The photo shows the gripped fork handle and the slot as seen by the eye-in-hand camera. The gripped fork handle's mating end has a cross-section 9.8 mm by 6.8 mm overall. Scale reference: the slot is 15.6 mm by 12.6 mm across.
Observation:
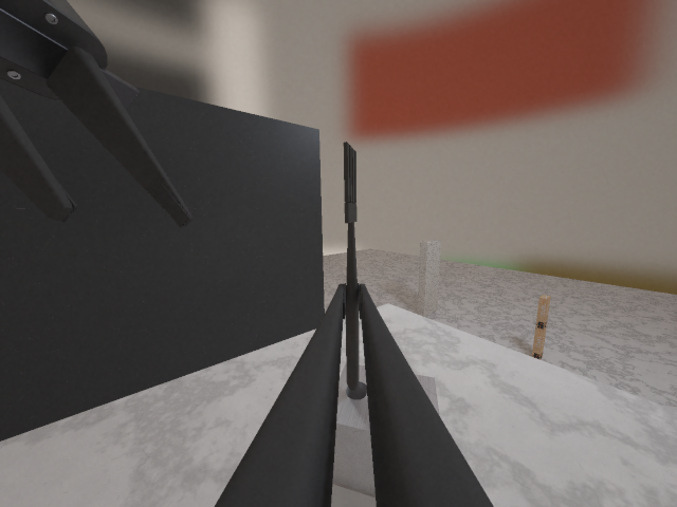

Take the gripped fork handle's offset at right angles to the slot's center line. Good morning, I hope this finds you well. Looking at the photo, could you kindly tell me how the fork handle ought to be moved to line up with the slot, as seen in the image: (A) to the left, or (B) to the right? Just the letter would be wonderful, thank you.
B

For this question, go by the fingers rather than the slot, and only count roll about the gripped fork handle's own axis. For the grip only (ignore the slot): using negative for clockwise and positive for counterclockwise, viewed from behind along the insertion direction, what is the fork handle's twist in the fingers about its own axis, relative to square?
-14°
